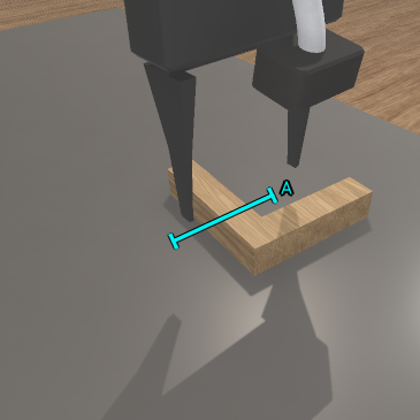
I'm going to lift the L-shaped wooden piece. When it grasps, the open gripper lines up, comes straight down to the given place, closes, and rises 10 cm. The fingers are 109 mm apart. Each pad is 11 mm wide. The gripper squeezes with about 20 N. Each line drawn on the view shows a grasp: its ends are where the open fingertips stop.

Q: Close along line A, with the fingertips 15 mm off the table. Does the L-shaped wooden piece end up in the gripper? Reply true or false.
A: true
